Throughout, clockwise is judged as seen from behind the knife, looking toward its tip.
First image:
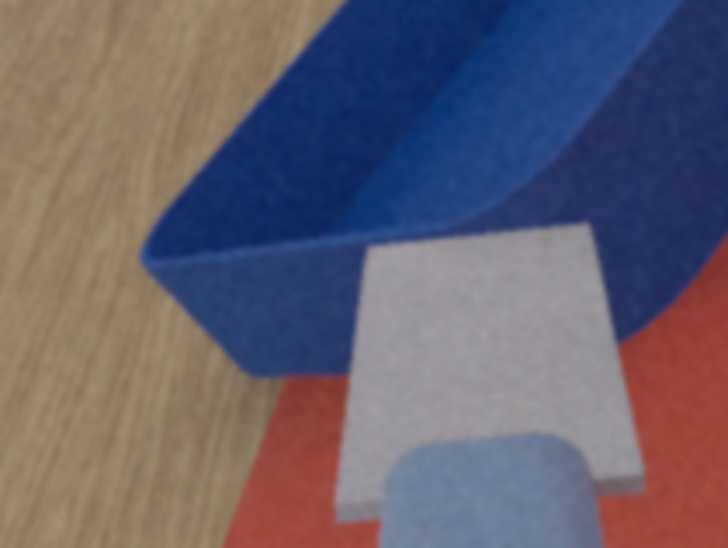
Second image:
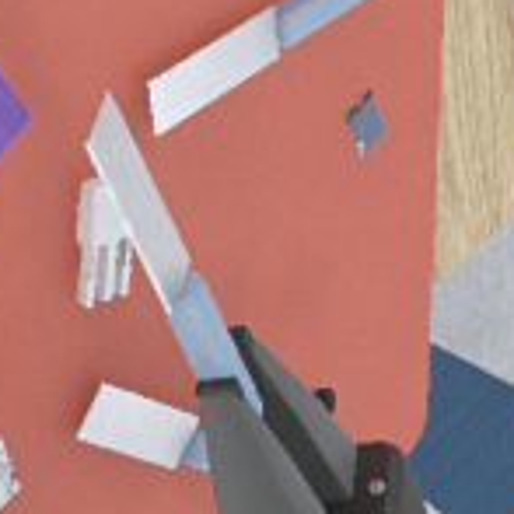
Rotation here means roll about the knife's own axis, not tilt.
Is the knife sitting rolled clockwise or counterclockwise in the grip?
Counterclockwise
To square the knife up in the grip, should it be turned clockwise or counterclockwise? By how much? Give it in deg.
Clockwise, 3 deg
